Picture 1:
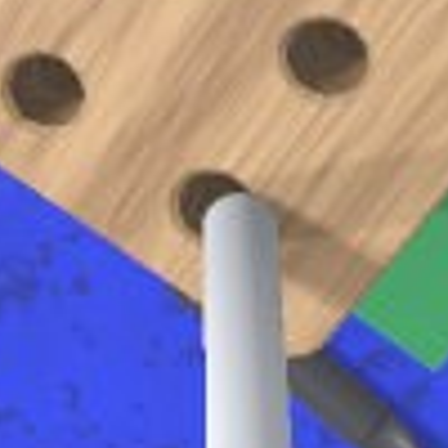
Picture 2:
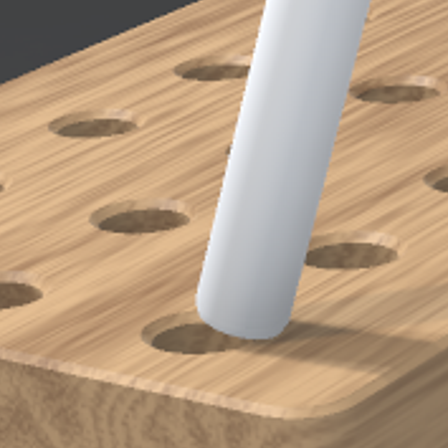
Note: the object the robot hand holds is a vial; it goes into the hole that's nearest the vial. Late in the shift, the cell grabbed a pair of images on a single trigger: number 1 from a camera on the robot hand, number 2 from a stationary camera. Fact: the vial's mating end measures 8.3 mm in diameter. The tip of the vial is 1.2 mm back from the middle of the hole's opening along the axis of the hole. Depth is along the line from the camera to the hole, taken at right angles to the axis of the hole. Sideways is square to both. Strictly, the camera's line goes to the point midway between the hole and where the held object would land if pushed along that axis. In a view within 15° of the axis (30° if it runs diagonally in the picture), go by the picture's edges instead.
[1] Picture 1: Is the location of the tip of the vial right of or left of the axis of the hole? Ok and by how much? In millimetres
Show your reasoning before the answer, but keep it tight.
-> Tip at (239, 221), hole at (214, 210)
Gap along the axis ≈ 1.2 mm
Pushed straight in, it lands at (242, 216)
Its miss has a component of 27.4 px right
Scale that way ≈ 8.72 px/mm
Offset = 27.4 / 8.72 = 3.1 mm
So: Right, 3.1 mm
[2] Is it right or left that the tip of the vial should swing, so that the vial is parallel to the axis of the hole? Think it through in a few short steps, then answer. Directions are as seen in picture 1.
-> Tip at (239, 221)
30 mm back along its center line: (246, 375)
If it were straight, that would be at (163, 349)
The difference has a component of 83.9 px right
At about 9.84 px/mm, that's 83.9 / 9.84 = 8.5 mm
Its rear end leans asin(8.5 / 30) = 16° that way, so its tip points left
So: Right
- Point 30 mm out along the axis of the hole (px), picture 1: (135, 336)
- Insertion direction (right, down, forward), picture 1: [0.28, -0.62, 0.73]
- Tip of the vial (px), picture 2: (240, 318)
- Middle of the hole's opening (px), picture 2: (202, 331)
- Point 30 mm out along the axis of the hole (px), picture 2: (178, 3)
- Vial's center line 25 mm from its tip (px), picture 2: (303, 59)
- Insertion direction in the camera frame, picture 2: [0.11, 0.95, 0.28]
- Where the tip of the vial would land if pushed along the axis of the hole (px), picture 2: (241, 331)
